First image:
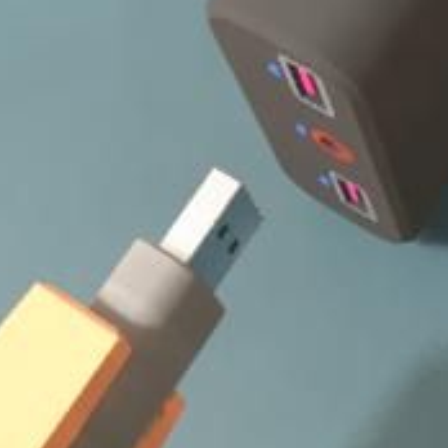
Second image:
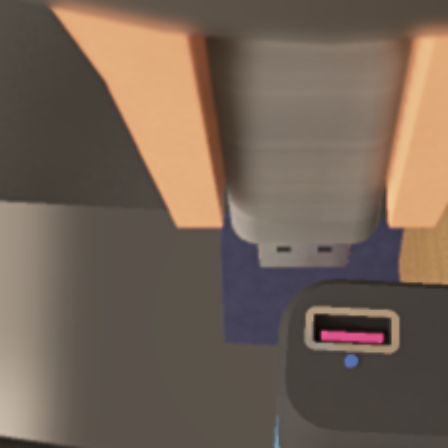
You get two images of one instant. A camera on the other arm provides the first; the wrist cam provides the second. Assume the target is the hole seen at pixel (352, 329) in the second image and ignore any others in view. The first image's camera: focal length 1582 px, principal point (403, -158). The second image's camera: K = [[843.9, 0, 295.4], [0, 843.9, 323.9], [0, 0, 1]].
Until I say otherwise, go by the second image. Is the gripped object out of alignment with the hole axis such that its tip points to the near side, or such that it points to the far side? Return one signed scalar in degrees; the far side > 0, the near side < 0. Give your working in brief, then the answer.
If it were straight, the gripped object would be seen about 26° from end-on
It's seen about 26° from end-on
Its rear end leans 26 - 26 = 0°
=> 0
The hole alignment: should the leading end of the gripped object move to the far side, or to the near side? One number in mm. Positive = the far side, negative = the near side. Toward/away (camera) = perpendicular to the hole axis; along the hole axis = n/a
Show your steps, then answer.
The second image: tip at (303, 252), hole at (352, 329)
The first image: tip at (240, 192), hole at (307, 86)
Let g be the gap along the axis, d the offset away from the second image's camera, and s the offset to the right in the second image
s ≈ -8.4 mm
In the second image it looks 9.1 mm out along the axis: 0.36 g + 0.93 d + 0.08 s = 9.1
In the first image it looks 15.6 mm out along the axis: 0.97 g - 0.08 d + 0.24 s = 15.6
Solving: g = 18.4 mm, d = 3.4 mm
=> -3.4
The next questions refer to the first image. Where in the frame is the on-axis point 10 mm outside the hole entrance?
(265, 147)
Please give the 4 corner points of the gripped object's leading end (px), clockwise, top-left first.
(214, 165), (242, 182), (265, 218), (238, 202)
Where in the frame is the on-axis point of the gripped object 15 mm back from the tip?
(169, 294)
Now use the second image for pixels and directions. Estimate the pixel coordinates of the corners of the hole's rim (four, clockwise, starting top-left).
(313, 313), (391, 317), (391, 346), (312, 342)
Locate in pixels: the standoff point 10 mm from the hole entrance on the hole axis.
(357, 305)
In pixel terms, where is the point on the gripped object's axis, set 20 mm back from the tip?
(305, 176)
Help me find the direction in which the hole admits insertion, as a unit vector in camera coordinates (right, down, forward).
[-0.01, 0.36, 0.93]
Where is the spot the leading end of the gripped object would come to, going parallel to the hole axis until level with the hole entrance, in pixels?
(301, 303)
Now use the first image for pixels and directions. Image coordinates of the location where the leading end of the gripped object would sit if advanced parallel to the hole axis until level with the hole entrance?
(321, 75)
